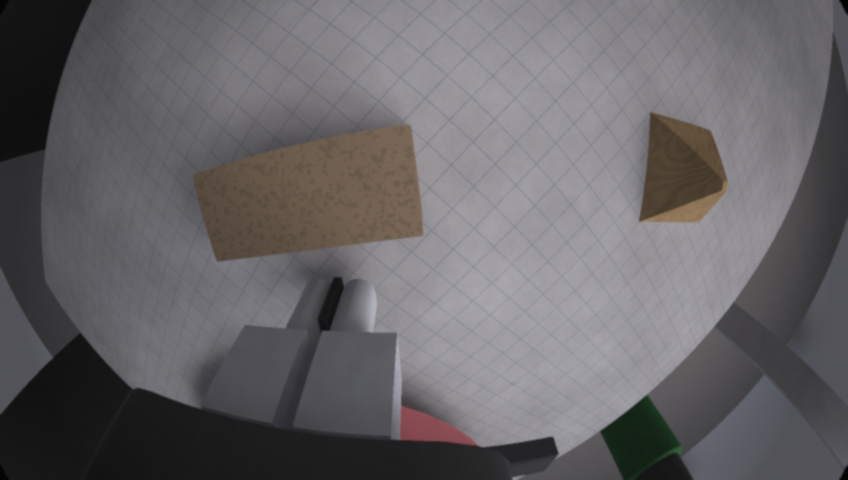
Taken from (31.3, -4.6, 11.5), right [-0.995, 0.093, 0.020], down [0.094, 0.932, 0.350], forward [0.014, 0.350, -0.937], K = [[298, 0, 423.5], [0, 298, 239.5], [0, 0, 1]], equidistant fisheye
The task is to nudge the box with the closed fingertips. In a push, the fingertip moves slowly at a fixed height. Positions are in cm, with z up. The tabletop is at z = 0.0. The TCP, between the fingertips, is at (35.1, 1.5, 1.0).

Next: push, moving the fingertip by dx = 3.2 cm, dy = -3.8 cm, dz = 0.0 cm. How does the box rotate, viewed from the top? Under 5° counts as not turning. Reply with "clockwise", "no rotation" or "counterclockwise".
clockwise
